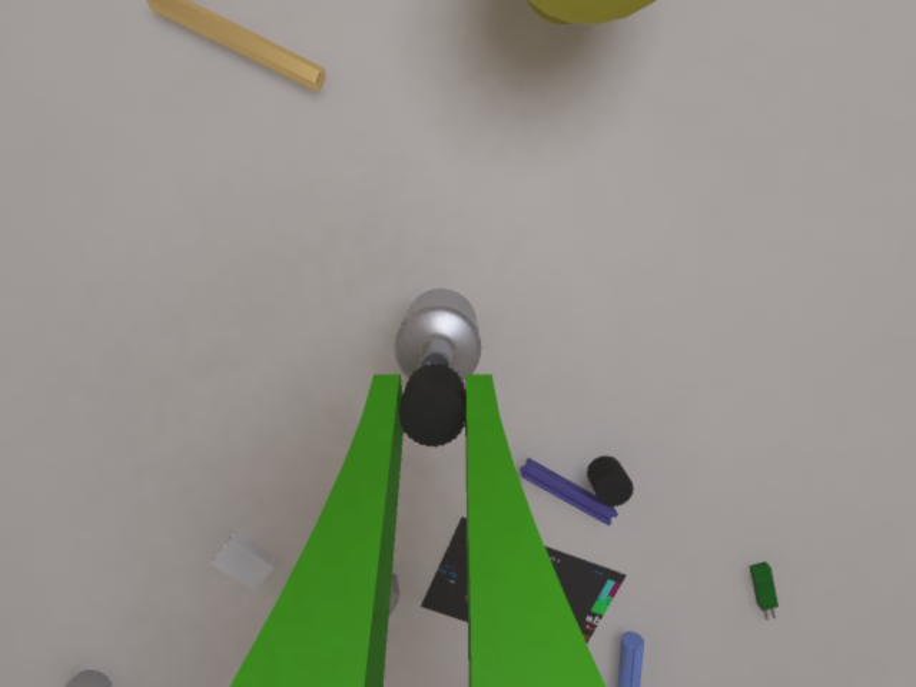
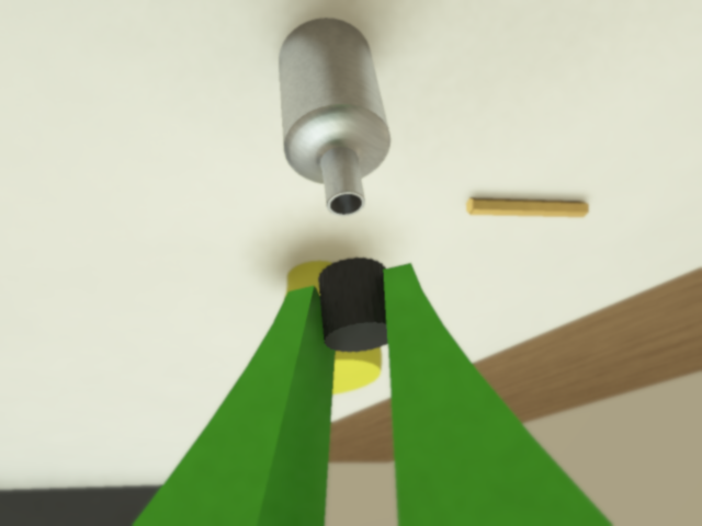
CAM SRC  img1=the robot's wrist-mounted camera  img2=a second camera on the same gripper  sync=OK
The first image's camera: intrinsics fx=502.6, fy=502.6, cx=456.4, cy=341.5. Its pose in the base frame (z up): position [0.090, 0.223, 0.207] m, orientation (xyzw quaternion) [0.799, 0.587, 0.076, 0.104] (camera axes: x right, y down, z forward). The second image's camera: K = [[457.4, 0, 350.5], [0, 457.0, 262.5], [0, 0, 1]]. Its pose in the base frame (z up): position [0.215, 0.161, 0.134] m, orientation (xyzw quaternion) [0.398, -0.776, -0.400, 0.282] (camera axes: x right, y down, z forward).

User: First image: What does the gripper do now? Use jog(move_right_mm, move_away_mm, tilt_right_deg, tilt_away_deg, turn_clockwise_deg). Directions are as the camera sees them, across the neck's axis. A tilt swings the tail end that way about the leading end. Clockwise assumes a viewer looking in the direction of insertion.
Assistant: jog(-0.9, -0.2, 0, 0, 0)
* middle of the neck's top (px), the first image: (435, 366)
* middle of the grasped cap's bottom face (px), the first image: (435, 392)
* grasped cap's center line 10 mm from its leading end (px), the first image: (433, 406)
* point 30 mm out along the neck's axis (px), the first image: (430, 403)
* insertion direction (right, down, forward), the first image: [0.00, -0.26, 0.97]
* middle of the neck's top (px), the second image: (346, 204)
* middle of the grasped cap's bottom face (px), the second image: (352, 275)
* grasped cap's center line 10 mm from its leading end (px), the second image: (358, 314)
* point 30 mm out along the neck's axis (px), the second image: (361, 308)
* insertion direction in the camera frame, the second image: [-0.12, -0.84, 0.52]
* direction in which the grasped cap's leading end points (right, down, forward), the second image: [-0.12, -0.84, 0.52]
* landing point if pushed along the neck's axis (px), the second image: (342, 204)
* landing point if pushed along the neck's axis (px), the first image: (438, 367)
